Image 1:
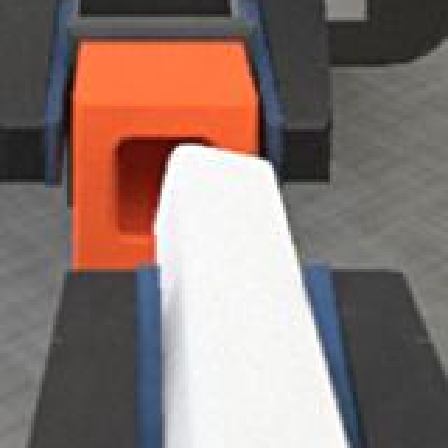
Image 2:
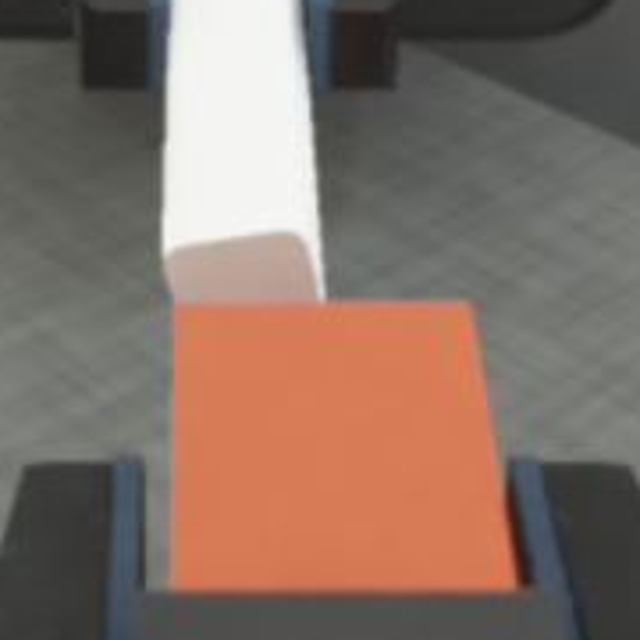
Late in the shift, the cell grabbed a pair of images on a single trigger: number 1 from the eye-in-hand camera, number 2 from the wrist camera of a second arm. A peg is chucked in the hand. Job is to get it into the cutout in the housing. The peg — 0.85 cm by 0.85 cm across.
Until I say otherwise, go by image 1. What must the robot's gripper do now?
Roll the peg 12 deg counterclockwise, as seen from its tail end. Shift the peg 4.0 mm left and 1.2 mm away from the camera. Then slide it straight in.
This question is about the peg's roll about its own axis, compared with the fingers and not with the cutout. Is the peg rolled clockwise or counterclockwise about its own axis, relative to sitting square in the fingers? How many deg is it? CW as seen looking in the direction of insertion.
clockwise, 12 deg
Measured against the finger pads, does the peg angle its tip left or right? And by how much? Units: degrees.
0 deg
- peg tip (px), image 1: (214, 201)
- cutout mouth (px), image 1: (164, 189)
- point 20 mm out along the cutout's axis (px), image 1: (170, 291)
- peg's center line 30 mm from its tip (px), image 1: (241, 389)
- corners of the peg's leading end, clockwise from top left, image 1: (174, 141), (277, 162), (254, 260), (152, 240)
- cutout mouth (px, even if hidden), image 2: (316, 398)
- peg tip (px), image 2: (244, 289)
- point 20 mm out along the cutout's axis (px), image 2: (300, 161)
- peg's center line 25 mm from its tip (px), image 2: (238, 31)
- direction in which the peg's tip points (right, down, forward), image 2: [0.00, 0.58, -0.81]
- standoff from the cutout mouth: 6.8 mm
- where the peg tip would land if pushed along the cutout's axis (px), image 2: (247, 378)
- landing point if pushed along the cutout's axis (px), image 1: (210, 171)
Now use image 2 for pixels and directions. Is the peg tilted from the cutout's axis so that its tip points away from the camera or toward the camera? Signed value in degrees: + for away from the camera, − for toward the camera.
0
